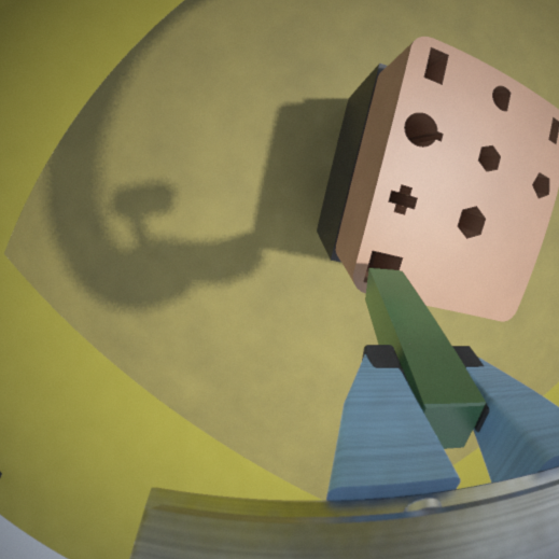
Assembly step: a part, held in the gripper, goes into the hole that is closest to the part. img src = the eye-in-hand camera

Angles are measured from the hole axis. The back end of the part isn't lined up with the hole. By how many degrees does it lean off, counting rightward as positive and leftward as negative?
-5°
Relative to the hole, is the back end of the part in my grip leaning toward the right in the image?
No
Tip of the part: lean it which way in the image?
Left
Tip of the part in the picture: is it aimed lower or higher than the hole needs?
higher
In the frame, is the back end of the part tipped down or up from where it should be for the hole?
down
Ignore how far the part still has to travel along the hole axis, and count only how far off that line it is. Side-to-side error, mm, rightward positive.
-3.2 mm
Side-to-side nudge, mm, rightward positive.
3.2 mm
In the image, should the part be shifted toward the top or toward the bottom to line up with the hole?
Toward the top
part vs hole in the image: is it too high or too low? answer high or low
low
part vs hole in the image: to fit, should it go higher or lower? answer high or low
high
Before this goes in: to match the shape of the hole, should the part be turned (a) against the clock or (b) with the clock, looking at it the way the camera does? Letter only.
b
